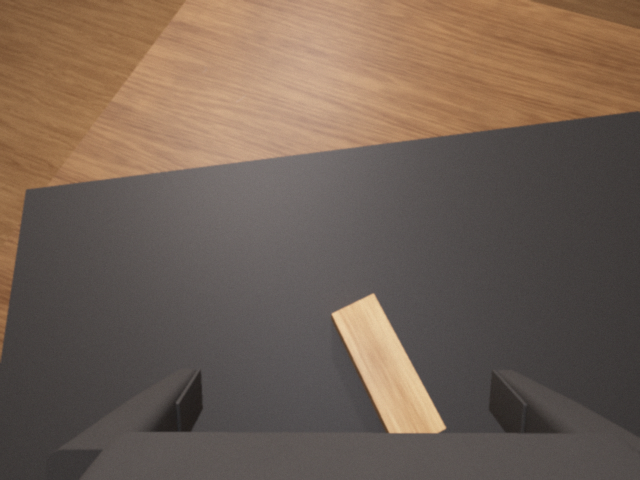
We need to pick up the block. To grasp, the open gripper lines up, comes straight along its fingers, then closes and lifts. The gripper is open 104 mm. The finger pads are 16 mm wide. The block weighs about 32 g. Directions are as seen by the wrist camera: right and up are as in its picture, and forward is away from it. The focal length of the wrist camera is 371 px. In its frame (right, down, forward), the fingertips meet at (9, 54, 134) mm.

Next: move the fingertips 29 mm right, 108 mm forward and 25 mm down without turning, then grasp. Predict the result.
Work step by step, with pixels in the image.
Open fingertips: (298, 360) and (457, 361)
Their height above the table: 9 mm
Way in: clear.
The fingers overlap it by 17 mm from their tips.
Width at the pads: 43 mm
Once gripped, the pads press on it head-on.
Weight: about 32 g
Center of mass: (383, 368)
The pads can hold that.
Answer: It's held firmly, and lifts cleanly.

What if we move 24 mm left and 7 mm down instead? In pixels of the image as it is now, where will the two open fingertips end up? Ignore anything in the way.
(136, 408) and (424, 409)

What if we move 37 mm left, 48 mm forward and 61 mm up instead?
(156, 224) and (368, 225)

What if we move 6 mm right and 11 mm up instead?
(218, 359) and (506, 360)

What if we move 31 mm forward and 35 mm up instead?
(224, 281) and (457, 282)

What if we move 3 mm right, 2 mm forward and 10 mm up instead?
(211, 359) and (495, 360)

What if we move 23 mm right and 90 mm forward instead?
(287, 329) and (460, 329)

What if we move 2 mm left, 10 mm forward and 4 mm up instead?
(205, 368) and (473, 369)

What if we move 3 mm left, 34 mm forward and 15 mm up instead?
(218, 325) and (448, 326)
